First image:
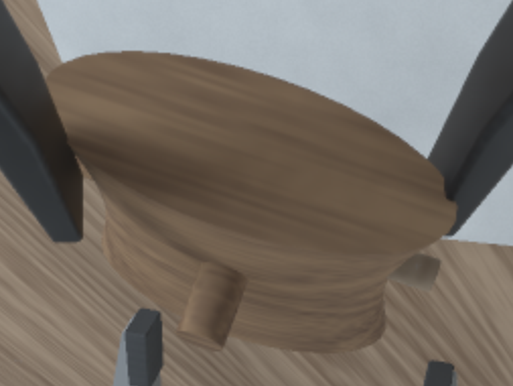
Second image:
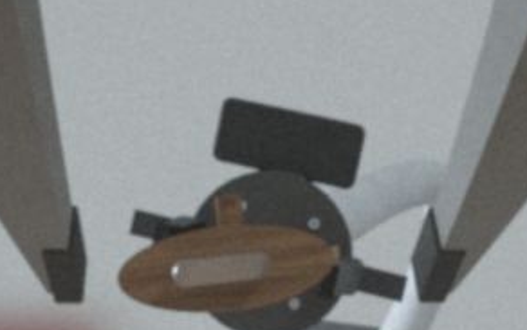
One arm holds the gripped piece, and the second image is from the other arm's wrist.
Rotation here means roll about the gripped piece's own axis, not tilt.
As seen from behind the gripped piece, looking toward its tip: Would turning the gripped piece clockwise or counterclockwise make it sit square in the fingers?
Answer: counterclockwise

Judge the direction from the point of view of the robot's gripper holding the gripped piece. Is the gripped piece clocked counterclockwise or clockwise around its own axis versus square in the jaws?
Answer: clockwise

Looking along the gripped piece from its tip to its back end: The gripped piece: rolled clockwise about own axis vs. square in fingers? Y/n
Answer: no

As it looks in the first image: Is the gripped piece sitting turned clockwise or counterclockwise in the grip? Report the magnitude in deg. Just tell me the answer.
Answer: clockwise, 20.4°
